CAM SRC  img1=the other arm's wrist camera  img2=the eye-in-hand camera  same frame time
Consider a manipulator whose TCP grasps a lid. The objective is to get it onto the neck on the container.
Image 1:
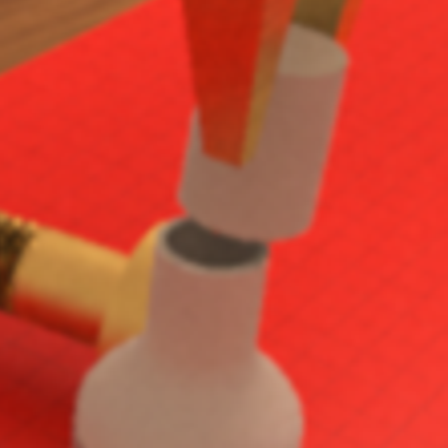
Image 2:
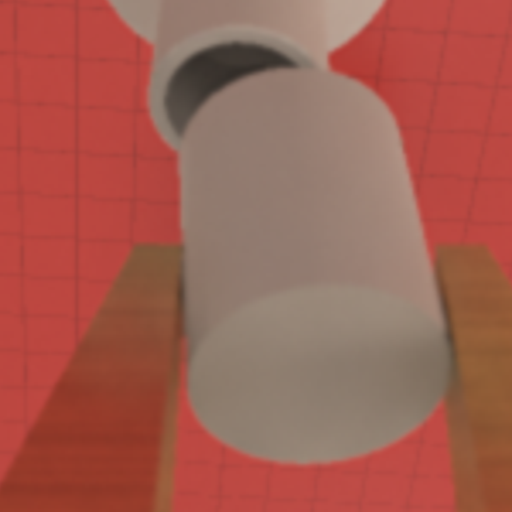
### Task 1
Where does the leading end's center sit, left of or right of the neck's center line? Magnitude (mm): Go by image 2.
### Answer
5.1 mm right

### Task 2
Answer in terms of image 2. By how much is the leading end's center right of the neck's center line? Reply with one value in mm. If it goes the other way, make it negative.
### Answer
5.1

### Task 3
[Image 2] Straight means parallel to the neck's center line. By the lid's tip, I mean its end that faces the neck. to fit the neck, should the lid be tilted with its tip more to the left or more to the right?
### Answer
right

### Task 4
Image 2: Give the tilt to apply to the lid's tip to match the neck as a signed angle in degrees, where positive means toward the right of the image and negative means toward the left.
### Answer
+5°

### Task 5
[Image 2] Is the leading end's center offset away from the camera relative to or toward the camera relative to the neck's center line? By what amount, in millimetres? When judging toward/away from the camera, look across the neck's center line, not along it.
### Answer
2.4 mm away

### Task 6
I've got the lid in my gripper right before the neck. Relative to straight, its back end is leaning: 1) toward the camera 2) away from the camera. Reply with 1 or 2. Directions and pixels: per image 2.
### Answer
2

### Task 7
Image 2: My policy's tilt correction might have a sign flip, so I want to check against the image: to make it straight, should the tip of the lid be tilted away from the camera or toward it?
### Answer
The tip should be tilted away from the camera.

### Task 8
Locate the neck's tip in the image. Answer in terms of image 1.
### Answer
(212, 242)

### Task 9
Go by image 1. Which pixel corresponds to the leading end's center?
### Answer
(245, 208)

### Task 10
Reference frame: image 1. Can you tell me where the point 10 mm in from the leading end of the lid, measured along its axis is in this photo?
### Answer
(256, 152)

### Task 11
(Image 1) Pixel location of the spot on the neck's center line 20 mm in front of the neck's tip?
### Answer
(227, 131)

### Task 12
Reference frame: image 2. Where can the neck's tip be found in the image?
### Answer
(239, 103)

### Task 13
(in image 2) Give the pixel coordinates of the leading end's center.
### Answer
(290, 153)

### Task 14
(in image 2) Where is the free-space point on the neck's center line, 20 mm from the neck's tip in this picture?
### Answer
(233, 239)

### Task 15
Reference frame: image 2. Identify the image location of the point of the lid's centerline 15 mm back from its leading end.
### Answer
(304, 263)

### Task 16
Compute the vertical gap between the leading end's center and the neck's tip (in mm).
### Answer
4.9

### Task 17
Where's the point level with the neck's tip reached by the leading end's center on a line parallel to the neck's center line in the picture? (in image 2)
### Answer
(289, 123)

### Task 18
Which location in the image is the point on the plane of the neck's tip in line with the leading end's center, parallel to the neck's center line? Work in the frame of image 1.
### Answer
(241, 234)

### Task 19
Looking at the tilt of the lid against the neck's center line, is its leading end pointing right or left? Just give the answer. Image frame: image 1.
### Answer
Left

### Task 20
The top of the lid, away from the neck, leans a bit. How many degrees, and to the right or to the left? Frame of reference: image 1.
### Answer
4° to the right

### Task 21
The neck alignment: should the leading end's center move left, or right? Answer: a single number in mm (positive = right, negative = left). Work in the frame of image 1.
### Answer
-4.3

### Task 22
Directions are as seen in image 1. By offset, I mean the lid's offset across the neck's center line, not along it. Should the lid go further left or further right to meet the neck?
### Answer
left

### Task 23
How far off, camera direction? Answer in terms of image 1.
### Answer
3.6 mm too far from the camera.
